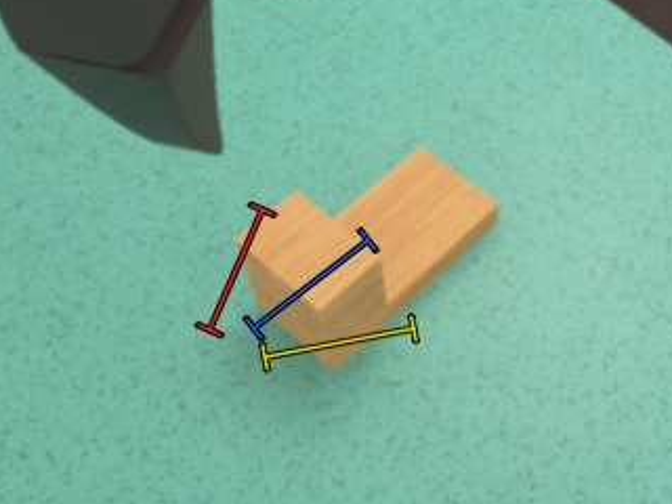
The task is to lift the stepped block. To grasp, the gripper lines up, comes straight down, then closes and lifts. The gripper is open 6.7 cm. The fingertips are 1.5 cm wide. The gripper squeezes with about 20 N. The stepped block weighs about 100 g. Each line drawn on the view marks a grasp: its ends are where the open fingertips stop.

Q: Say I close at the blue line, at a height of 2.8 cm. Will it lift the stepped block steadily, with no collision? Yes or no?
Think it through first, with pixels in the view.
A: Open fingertips: [253, 328] and [368, 240]
Way in: clear.
The fingers overlap it by 2.8 cm from their tips.
Width at the pads: 3.6 cm
Once gripped, the pads press on it head-on.
Weight: about 100 g
Center of mass: [351, 262], 2.1 cm horizontally from the middle of where it's gripped
The pads can hold that.
Answer: Yes
